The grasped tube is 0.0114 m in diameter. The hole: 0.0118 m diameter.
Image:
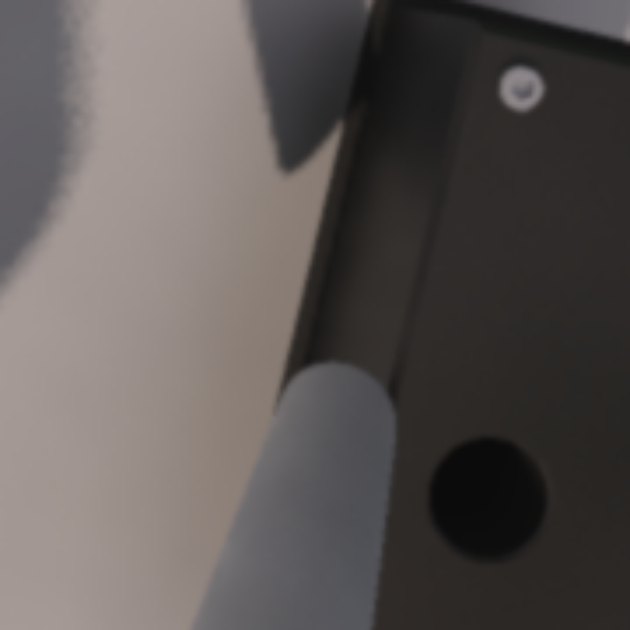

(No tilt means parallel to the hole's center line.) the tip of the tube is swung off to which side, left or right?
right
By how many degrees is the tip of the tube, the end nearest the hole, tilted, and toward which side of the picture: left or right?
16° to the right
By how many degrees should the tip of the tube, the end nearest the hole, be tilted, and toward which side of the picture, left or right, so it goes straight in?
16° to the left
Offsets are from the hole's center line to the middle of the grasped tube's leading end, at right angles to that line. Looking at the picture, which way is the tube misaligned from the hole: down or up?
Up
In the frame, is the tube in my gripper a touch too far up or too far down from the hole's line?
up
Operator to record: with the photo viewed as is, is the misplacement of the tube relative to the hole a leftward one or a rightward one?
Leftward
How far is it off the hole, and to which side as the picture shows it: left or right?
16 mm to the left
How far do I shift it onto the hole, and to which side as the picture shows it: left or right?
16 mm to the right
